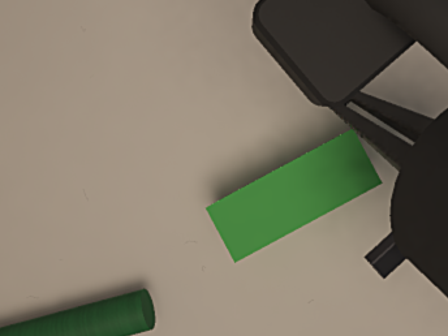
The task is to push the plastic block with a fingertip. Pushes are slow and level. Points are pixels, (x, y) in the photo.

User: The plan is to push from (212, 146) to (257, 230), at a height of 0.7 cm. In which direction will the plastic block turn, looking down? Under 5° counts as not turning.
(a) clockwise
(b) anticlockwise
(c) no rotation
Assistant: b
